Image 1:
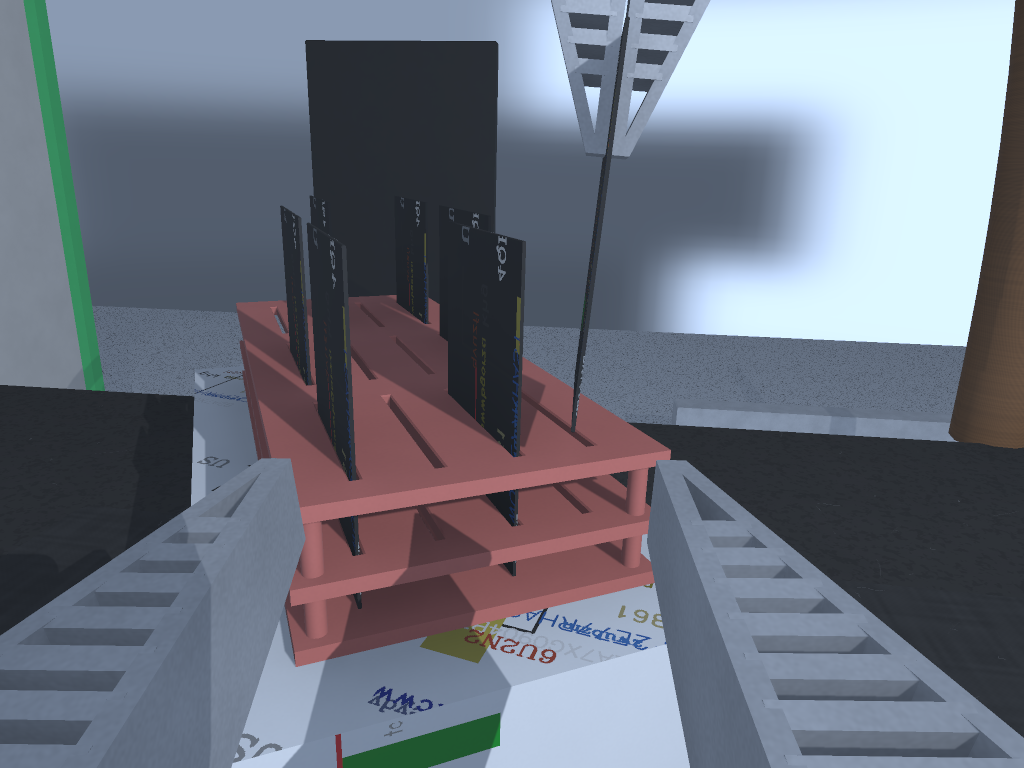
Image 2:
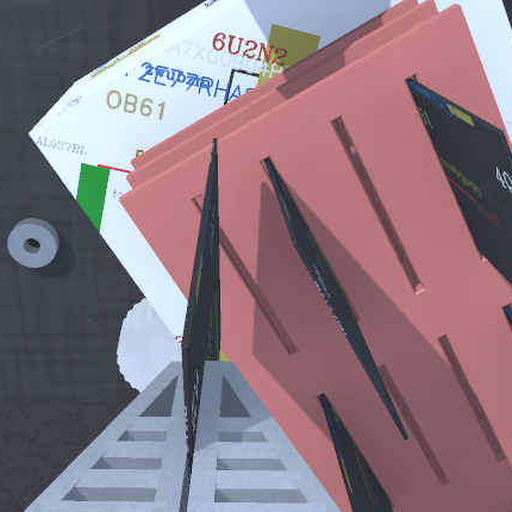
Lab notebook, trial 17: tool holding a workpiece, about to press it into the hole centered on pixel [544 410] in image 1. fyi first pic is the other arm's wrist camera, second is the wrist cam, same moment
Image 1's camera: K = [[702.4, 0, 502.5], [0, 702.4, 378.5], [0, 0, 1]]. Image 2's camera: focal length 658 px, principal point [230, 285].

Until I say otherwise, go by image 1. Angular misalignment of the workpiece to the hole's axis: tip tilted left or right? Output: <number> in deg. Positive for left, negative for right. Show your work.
Tip at [574, 398]
50 mm back along its center line: [600, 204]
If it were straight, that would be at [585, 203]
The difference has a component of 15.0 px right
At about 4.13 px/mm, that's 15.0 / 4.13 = 3.6 mm
Its rear end leans asin(3.6 / 50) = 4° that way, so its tip points left
Answer: 4

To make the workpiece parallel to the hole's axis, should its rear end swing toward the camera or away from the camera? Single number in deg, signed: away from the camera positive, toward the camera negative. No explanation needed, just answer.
-2

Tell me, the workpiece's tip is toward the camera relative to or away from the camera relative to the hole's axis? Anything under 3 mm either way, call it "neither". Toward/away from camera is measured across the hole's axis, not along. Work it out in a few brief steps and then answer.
Image 1: tip at [574, 398], hole at [544, 410]
Image 2: tip at [217, 243], hole at [248, 280]
Let g be the gap along the axis, d the offset away from image 1's camera, and s the offset to the right in image 1
s ≈ 8.2 mm
In image 1 it looks 3.4 mm out along the axis: 0.94 g + 0.34 d - 0.01 s = 3.4
In image 2 it looks -10.6 mm out along the axis: 0.45 g + 0.89 d - 0.11 s = -10.6
Solving: g = 9.4 mm, d = -15.6 mm
Answer: Toward

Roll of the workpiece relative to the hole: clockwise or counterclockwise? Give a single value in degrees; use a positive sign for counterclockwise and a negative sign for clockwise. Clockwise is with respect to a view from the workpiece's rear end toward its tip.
-29
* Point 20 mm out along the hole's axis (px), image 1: [547, 343]
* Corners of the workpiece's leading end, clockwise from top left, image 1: [574, 374], [577, 374], [574, 430], [570, 430]
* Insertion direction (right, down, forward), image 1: [-0.02, 0.96, 0.30]
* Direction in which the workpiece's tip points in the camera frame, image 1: [-0.10, 0.96, 0.27]
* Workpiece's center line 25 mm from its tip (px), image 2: [213, 292]
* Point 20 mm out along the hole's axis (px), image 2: [254, 316]
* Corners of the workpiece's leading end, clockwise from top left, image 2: [213, 143], [217, 143], [220, 329], [217, 329]
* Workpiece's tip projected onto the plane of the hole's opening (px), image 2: [216, 229]
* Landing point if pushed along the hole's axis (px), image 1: [573, 431]

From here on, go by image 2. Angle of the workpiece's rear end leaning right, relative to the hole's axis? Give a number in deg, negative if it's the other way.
-4

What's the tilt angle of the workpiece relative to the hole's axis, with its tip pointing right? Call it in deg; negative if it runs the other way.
4
